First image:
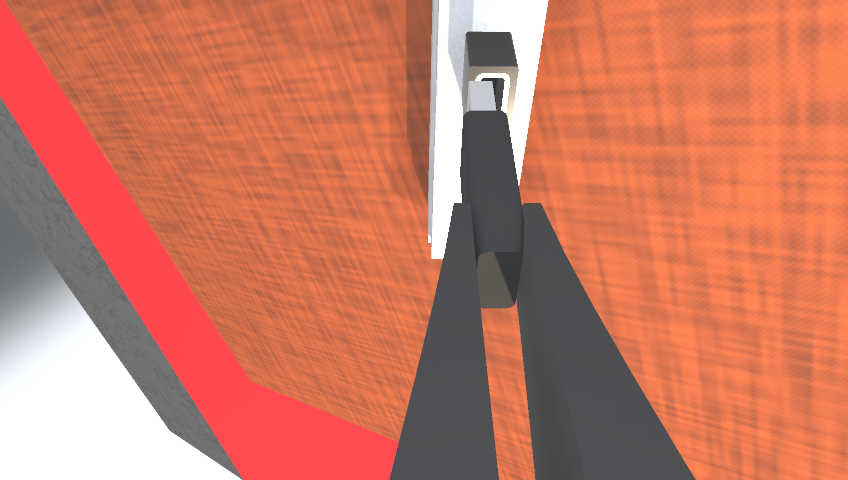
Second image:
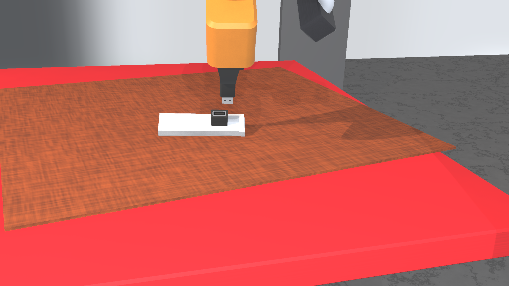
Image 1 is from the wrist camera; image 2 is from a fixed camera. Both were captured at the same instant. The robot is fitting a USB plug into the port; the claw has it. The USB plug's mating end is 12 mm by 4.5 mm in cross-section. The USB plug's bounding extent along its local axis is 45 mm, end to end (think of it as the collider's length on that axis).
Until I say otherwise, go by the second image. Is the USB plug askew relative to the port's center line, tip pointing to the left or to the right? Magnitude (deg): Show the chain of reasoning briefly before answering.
Tip at (227, 102)
20 mm back along its center line: (227, 90)
If it were straight, that would be at (227, 90)
The difference has a component of 0.0 px to the right
At about 0.96 px/mm, that's 0.0 / 0.96 = 0.0 mm
Its tail end leans asin(0.0 / 20) = 0° that way
Answer: 0 degrees
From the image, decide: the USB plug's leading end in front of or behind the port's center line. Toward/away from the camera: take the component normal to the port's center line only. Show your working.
The second image: tip at (227, 102), port at (219, 113)
The first image: tip at (478, 107), port at (490, 103)
Let g be the gap along the axis, d the offset away from the second image's camera, and s the offset to the right in the second image
s ≈ 8.4 mm
In the second image it looks 12.2 mm out along the axis: 0.62 g + 0.79 d - 0.01 s = 12.2
In the first image it looks -2.4 mm across the axis (right is positive): -0.98 d + 0.21 s = -2.4
Solving: g = 14.4 mm, d = 4.2 mm
Answer: Behind
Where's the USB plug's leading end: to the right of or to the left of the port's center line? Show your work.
Tip at (227, 102), port at (219, 113)
Gap along the axis ≈ 14.5 mm
Pushed straight in, it lands at (227, 110)
Its miss has a component of 7.6 px to the right
Scale that way ≈ 0.91 px/mm
Offset = 7.6 / 0.91 = 8.4 mm
Answer: Right
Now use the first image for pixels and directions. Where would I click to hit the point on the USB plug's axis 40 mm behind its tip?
(494, 257)
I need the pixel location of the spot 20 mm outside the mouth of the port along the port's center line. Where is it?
(497, 159)
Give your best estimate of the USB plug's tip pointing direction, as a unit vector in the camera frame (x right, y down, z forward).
[0.00, -0.71, 0.70]
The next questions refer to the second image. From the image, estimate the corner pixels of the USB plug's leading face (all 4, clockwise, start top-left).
(221, 100), (232, 100), (232, 103), (221, 103)
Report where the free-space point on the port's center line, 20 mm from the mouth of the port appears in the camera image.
(219, 101)
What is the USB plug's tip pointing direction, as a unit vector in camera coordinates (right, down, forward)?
[-0.06, 0.57, 0.82]
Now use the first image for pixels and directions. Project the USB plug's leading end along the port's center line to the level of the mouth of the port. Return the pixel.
(474, 68)
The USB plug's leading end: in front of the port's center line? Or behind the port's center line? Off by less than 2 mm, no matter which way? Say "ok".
In front
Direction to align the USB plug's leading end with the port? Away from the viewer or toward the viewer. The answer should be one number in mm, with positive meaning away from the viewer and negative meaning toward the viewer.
9.0
